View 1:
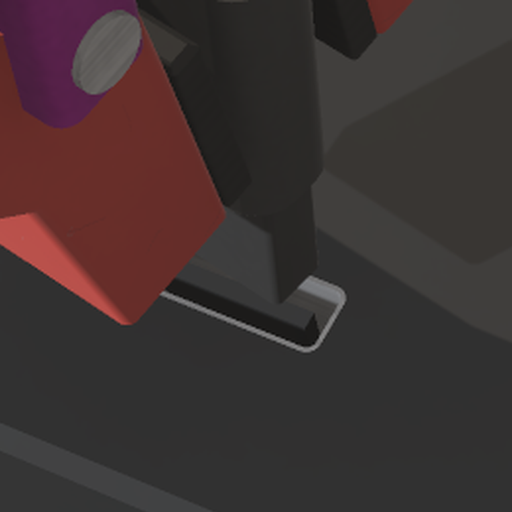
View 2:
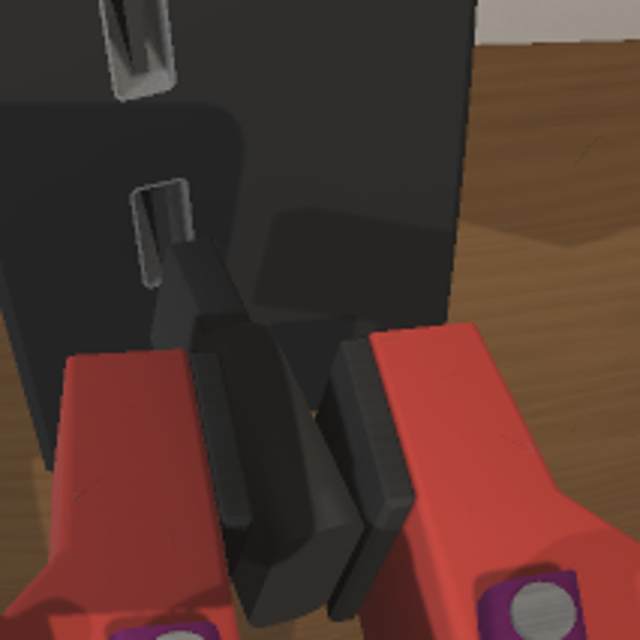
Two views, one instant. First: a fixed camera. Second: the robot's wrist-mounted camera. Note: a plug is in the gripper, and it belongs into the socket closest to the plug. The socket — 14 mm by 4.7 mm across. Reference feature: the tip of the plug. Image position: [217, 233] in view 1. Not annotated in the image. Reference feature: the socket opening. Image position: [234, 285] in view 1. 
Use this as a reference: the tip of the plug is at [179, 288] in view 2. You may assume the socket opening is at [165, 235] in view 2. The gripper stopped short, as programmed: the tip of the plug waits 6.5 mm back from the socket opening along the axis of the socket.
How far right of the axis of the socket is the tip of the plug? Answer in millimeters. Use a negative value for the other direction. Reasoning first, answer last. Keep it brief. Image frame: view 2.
Tip at [179, 288], socket at [165, 235]
Gap along the axis ≈ 6.5 mm
Pushed straight in, it lands at [164, 235]
Its miss has a component of 0.4 px left
Scale that way ≈ 10.85 px/mm
Offset = 0.4 / 10.85 = 0.0 mm
Final answer: 0.0
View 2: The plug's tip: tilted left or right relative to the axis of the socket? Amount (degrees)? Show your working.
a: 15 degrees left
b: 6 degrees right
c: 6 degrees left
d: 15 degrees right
Tip at [179, 288]
30 mm back along its center line: [304, 575]
If it were straight, that would be at [261, 584]
The difference has a component of 43.8 px right
At about 13.14 px/mm, that's 43.8 / 13.14 = 3.3 mm
Its rear end leans asin(3.3 / 30) = 6° that way, so its tip points left
Final answer: c
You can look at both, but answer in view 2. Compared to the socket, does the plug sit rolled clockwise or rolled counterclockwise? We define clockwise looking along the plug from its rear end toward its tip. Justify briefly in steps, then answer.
Across its tip, its midline runs from [156, 293] to [202, 283]
Matched to the socket, that would run from [156, 296] to [202, 281]
So it's rolled about 11° clockwise
Final answer: Clockwise
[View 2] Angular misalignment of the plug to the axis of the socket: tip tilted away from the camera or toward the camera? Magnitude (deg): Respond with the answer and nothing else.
Toward, 2 degrees
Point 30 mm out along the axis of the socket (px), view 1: [151, 18]
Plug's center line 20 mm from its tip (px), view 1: [190, 29]
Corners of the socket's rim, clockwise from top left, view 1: [158, 220], [344, 294], [311, 350], [124, 275]
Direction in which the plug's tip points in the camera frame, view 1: [-0.05, 0.52, 0.85]
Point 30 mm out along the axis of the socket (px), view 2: [243, 513]
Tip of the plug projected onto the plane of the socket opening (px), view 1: [233, 285]
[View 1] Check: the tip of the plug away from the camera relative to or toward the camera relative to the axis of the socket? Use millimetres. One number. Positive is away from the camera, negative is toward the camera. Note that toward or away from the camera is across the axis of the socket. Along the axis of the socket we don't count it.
0.0
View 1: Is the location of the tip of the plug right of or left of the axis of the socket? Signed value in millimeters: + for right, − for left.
0.0
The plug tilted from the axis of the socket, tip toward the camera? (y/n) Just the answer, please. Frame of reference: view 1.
Yes
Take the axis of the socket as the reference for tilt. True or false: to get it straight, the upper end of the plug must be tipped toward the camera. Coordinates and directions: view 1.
True
